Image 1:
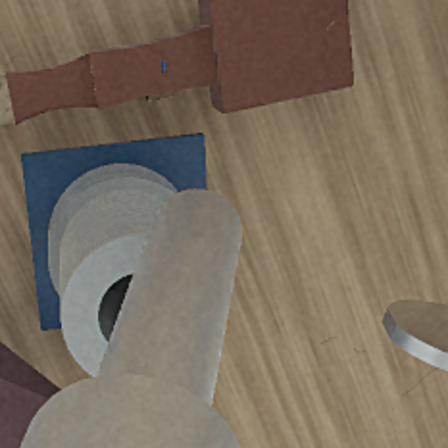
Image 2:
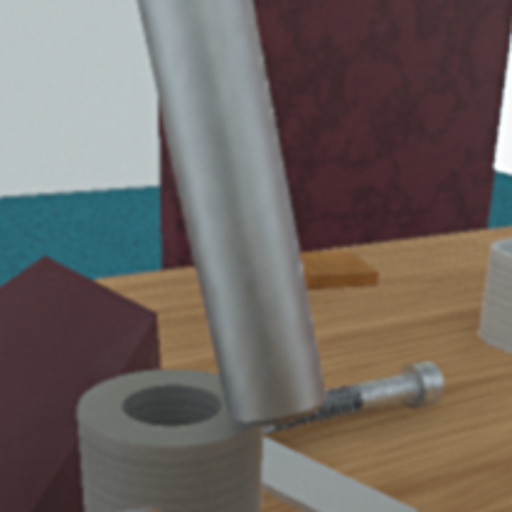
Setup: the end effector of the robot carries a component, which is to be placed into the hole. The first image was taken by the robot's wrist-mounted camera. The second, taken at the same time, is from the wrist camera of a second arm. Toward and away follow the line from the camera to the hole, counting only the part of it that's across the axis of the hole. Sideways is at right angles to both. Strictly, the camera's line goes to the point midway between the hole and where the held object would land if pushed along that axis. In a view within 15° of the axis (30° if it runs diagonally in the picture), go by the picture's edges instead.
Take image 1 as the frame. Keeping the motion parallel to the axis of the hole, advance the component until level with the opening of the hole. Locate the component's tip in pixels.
(196, 226)

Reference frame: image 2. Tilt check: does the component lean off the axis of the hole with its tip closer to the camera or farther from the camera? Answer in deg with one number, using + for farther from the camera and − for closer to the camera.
-12

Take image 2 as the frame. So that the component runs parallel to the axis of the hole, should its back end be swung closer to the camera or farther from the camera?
Closer

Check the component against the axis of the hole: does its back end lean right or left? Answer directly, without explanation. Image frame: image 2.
Left

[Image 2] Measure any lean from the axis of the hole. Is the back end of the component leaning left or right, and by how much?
Left, 12°

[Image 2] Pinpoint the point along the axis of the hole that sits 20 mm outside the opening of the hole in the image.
(169, 246)

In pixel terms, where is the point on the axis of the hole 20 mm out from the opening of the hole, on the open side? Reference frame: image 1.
(154, 361)

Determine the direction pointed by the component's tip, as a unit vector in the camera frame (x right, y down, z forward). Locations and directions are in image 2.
[0.18, 0.95, 0.27]

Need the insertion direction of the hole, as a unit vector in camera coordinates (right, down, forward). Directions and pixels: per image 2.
[-0.07, 0.89, 0.44]

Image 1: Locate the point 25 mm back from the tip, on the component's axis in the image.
(174, 314)

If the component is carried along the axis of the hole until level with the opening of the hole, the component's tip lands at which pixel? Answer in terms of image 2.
(278, 426)

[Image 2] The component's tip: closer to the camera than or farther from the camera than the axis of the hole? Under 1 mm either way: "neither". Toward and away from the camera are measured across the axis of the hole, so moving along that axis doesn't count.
Closer

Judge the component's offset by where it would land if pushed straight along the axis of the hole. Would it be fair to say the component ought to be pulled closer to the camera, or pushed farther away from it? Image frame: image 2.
pushed

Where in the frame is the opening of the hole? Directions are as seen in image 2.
(172, 404)

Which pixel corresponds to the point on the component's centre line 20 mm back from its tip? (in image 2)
(245, 247)

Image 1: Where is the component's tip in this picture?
(197, 229)

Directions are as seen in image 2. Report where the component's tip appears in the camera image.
(279, 414)

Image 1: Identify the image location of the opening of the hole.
(141, 315)

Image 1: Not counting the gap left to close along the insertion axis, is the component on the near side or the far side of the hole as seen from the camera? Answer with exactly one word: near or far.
near

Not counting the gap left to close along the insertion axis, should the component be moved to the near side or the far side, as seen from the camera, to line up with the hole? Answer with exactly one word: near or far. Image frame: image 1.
far
